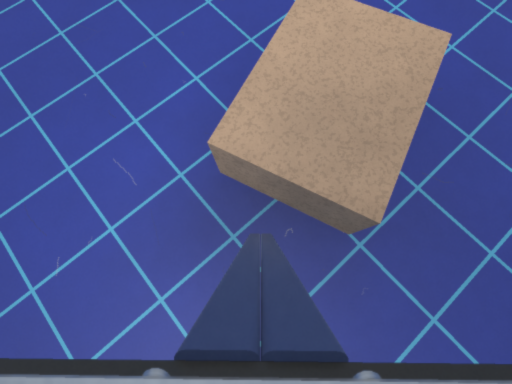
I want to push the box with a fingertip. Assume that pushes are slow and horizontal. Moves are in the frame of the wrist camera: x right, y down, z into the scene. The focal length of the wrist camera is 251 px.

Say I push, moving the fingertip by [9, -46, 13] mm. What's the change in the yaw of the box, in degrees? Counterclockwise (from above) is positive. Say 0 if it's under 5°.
-9
